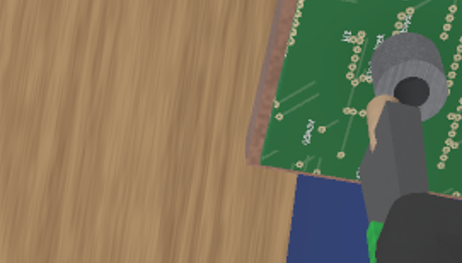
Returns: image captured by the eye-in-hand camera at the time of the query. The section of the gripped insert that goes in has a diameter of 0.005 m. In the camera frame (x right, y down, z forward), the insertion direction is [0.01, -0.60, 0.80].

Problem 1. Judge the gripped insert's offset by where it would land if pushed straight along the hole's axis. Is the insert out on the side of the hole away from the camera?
No
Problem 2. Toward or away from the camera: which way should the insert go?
Away from the camera
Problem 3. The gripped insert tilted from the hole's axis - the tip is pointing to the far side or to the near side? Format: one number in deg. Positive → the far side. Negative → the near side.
-2
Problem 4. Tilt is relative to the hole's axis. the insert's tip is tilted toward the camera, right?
yes
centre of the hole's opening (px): (411, 92)
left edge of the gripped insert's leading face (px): (366, 112)
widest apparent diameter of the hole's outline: 37 px
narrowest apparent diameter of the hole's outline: 31 px
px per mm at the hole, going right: 7.0
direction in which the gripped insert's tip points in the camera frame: [0.02, -0.63, 0.78]
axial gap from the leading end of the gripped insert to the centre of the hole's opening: 5.2 mm
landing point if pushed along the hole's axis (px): (380, 90)
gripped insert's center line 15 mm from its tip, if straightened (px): (394, 168)
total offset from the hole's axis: 4.5 mm
